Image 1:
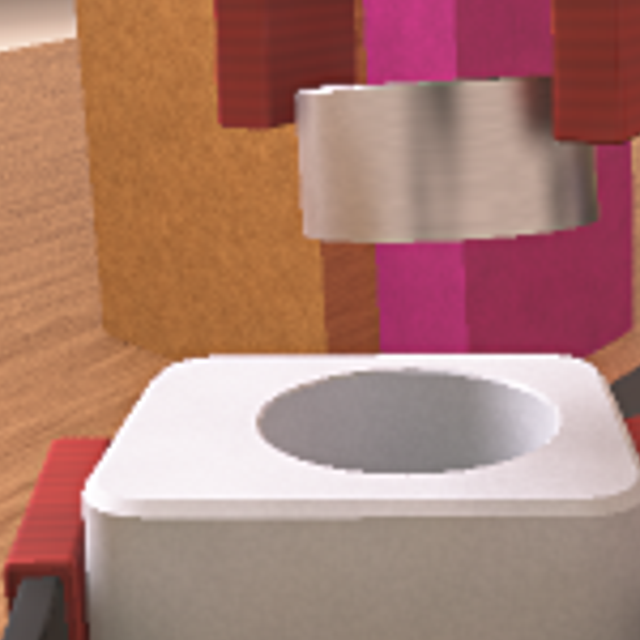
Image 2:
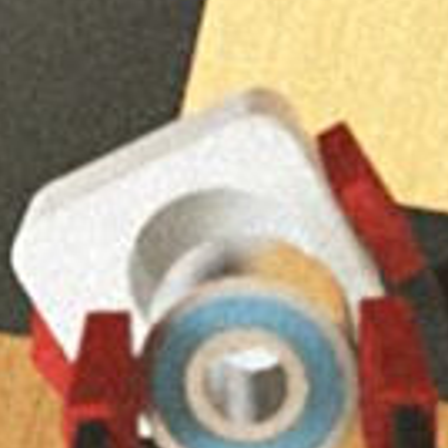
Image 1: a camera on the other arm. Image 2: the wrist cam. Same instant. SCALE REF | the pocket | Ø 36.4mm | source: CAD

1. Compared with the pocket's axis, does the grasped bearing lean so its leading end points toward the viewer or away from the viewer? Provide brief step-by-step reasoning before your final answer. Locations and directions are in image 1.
If it were straight, the grasped bearing would be seen about 78° from end-on
It's seen about 84° from end-on
Its back end leans 84 - 78 = 6° away from the viewer, so its leading end points toward the viewer
=> toward

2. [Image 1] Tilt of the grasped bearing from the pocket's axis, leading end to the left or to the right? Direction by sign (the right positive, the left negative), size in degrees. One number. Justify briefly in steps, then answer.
Leading end at [450, 224]
10 mm back along its center line: [444, 141]
If it were straight, that would be at [448, 142]
The difference has a component of 3.2 px to the left
At about 8.28 px/mm, that's 3.2 / 8.28 = 0.4 mm
Its back end leans asin(0.4 / 10) = 2° that way, so its leading end points to the right
=> +2
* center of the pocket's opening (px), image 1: [407, 415]
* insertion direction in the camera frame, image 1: [0.03, 1.00, 0.06]
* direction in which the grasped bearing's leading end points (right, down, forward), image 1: [0.06, 1.00, -0.05]
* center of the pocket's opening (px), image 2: [221, 274]
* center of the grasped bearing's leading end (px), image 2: [252, 331]
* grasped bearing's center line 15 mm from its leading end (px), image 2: [247, 378]
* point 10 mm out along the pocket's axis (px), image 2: [221, 301]
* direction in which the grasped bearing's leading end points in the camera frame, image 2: [0.08, -0.17, 0.98]
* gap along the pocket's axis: 23.7 mm
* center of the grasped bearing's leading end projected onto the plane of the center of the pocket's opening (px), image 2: [248, 263]
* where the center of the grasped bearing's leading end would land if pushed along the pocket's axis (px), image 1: [454, 416]
